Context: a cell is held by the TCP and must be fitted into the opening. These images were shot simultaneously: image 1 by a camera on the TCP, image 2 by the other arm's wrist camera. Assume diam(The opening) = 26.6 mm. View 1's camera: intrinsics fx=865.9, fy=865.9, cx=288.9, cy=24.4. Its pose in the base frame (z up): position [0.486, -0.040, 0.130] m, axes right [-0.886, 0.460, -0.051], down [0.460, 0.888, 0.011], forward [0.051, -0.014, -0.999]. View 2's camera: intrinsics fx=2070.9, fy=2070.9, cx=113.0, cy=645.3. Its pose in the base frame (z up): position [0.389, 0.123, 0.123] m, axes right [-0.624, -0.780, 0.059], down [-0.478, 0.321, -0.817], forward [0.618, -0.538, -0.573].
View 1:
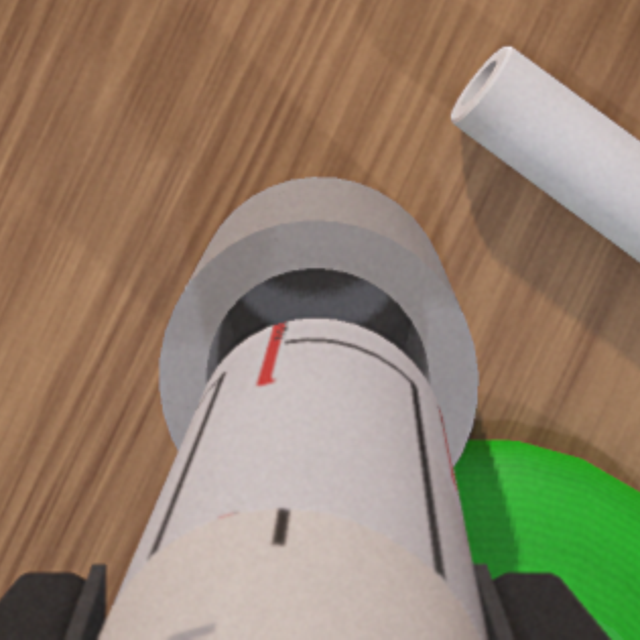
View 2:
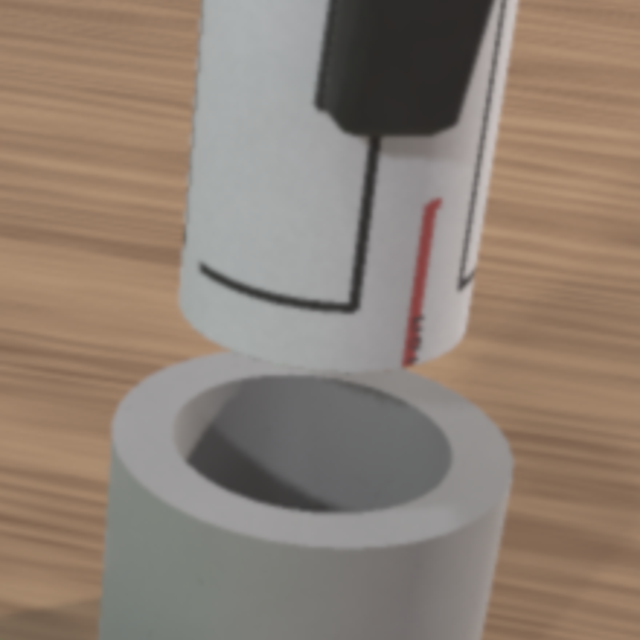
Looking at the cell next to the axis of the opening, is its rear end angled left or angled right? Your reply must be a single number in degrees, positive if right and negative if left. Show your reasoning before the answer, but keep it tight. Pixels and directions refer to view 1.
Leading end at [319, 442]
20 mm back along its center line: [306, 564]
If it were straight, that would be at [315, 565]
The difference has a component of 8.4 px left
At about 12.49 px/mm, that's 8.4 / 12.49 = 0.7 mm
Its rear end leans asin(0.7 / 20) = 2° that way, so its leading end points right
Answer: -2

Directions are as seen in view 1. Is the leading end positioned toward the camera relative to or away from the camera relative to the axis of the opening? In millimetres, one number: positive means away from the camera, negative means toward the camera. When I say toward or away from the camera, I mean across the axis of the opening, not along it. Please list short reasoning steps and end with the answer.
View 1: leading end at [319, 442], opening at [317, 379]
View 2: leading end at [321, 313], opening at [312, 440]
Let g be the gap along the axis, d the offset away from view 1's camera, and s the offset to the right in view 1
s ≈ 0.5 mm
In view 1 it looks 6.0 mm out along the axis: 0.39 g + 0.92 d - 0.01 s = 6.0
In view 2 it looks 11.5 mm out along the axis: 0.88 g - 0.14 d - 0.46 s = 11.5
Solving: g = 13.5 mm, d = 0.8 mm
Answer: 0.8
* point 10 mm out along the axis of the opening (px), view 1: [315, 418]
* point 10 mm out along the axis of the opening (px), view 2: [324, 345]
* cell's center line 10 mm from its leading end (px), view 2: [333, 208]
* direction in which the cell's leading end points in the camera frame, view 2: [-0.05, 0.84, 0.55]
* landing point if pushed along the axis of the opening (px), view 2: [304, 443]
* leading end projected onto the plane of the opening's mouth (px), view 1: [321, 386]
